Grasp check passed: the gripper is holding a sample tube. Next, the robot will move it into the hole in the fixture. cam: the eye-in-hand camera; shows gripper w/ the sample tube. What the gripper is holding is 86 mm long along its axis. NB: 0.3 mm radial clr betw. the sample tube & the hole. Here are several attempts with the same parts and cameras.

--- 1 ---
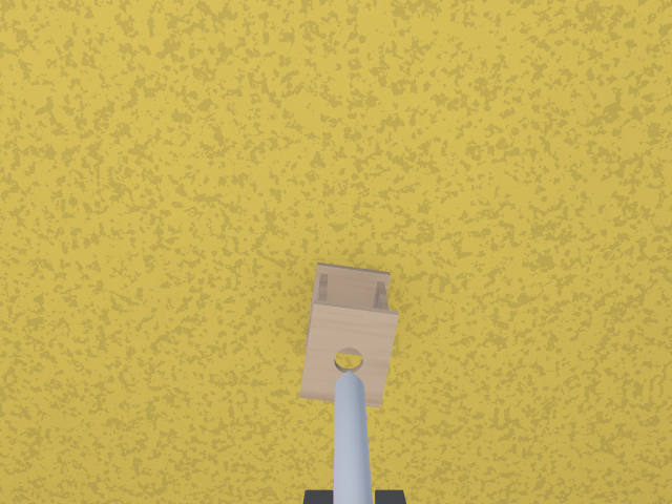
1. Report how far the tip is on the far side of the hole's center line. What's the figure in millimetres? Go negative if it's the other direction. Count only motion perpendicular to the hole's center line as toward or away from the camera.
0.0
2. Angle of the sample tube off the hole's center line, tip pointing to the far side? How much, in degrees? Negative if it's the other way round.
0

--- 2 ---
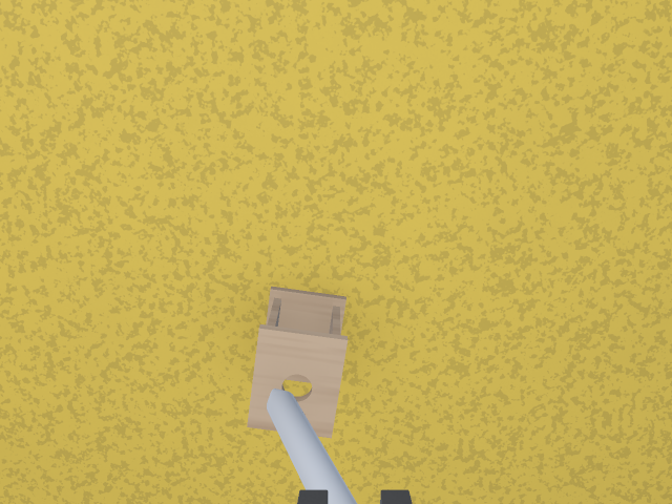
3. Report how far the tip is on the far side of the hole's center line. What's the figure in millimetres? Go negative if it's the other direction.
1.5
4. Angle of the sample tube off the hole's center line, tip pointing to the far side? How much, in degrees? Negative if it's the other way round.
4

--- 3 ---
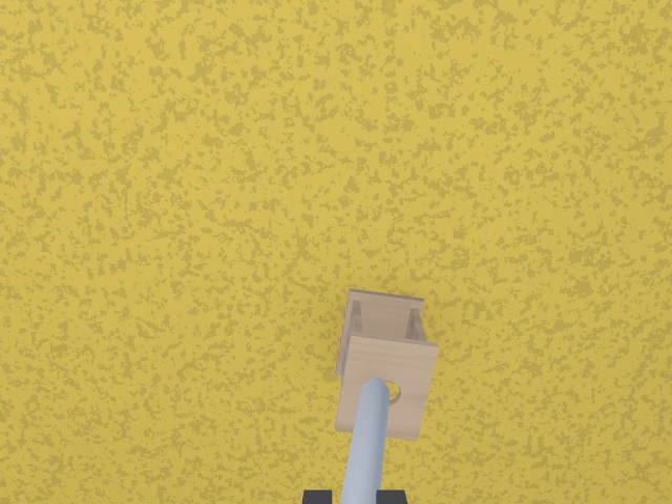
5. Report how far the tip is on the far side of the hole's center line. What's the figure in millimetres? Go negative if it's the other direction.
-6.1
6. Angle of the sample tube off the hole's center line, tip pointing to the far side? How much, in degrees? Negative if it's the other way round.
3

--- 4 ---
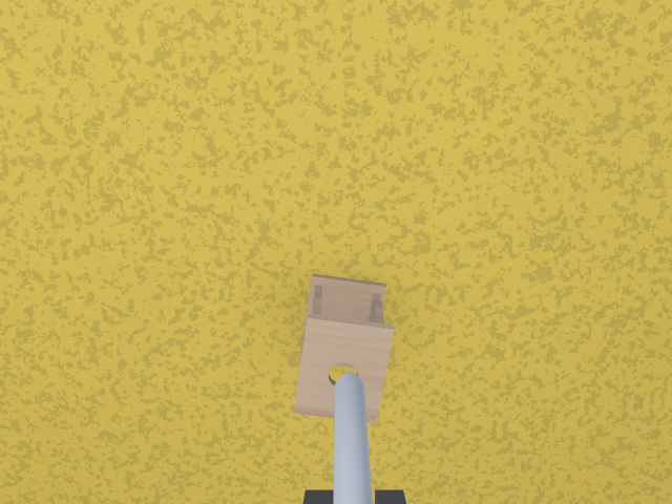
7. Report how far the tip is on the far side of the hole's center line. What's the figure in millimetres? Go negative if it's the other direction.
-2.6
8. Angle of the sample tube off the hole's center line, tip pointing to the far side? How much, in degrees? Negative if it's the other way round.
0

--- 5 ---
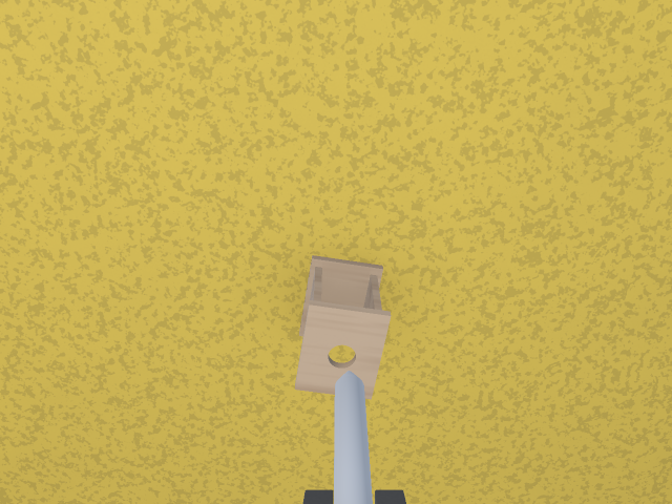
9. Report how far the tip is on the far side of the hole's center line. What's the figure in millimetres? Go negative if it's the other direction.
-5.8
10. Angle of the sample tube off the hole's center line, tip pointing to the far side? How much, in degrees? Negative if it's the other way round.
6

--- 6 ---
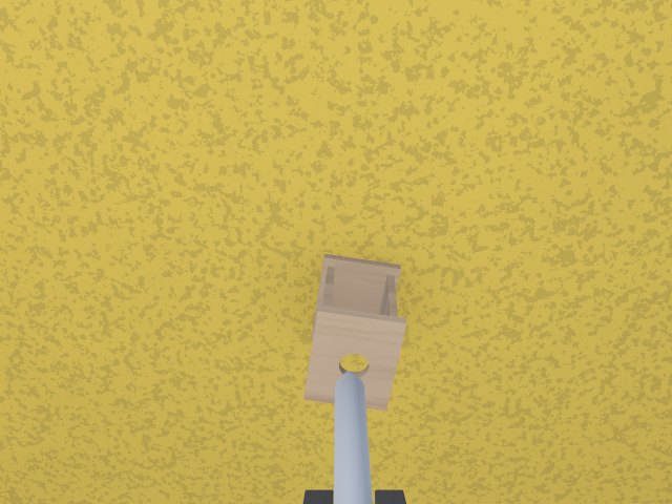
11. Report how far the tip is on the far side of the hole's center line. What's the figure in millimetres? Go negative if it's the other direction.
2.1
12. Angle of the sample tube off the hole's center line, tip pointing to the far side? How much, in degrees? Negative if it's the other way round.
8

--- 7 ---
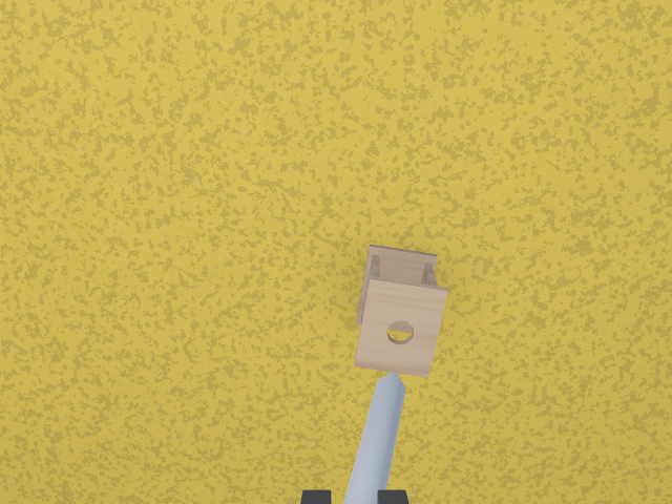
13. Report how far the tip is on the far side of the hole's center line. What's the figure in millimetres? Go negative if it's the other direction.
-0.5

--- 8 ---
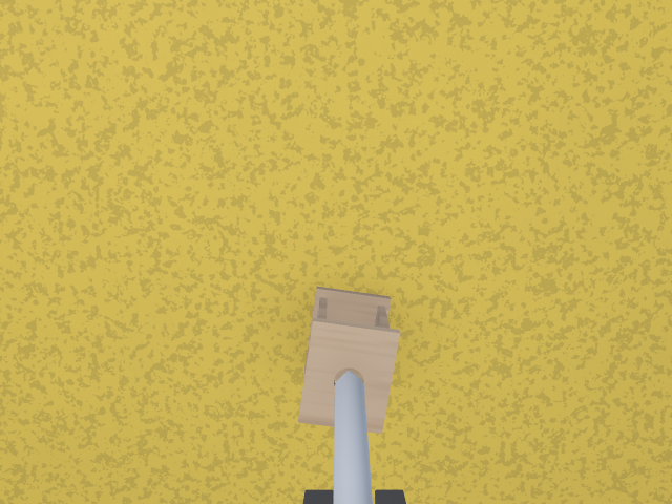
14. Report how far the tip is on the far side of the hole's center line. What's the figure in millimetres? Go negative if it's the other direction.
-3.3
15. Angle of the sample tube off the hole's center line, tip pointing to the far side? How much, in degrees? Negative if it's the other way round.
-6
